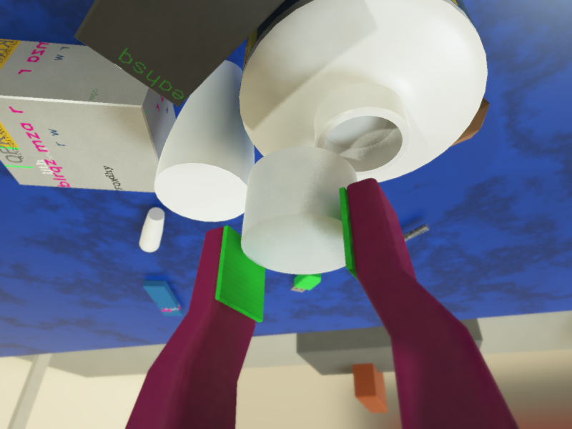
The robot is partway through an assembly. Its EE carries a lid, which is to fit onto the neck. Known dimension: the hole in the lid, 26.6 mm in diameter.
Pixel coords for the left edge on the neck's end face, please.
x=317, y=150
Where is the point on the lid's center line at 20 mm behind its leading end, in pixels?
x=301, y=247
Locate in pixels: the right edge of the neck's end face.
x=409, y=142
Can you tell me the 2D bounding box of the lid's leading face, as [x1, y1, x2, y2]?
[248, 145, 357, 214]
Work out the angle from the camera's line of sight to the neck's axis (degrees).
46°
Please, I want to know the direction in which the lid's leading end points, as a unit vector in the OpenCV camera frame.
[0.03, -0.83, 0.56]
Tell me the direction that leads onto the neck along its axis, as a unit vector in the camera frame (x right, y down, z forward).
[0.02, -0.83, 0.56]
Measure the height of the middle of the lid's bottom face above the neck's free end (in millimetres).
4.7 mm
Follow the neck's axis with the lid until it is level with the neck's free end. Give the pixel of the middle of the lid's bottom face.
x=302, y=171
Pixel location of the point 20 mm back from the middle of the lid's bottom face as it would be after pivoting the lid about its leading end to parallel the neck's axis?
x=302, y=247
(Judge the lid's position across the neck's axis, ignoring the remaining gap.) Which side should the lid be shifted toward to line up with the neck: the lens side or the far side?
the lens side
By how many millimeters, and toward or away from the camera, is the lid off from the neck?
8.0 mm away from the camera.
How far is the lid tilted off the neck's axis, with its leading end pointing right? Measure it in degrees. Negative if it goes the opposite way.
1
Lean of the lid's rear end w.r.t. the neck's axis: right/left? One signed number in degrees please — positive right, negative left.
-1
